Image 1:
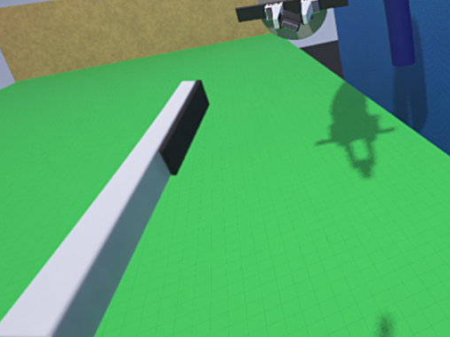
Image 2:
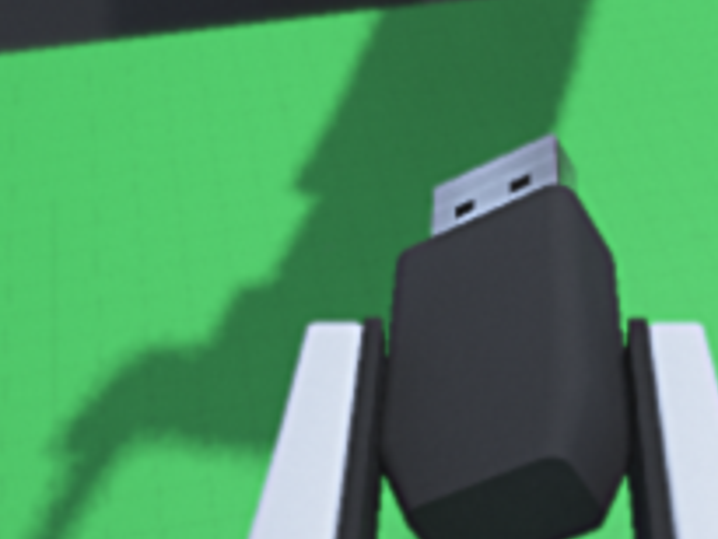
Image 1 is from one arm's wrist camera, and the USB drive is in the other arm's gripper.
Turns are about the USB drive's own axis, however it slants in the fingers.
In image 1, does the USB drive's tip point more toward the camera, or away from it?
toward
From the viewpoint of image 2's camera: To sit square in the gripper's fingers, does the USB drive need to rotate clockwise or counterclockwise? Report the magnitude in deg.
28° clockwise
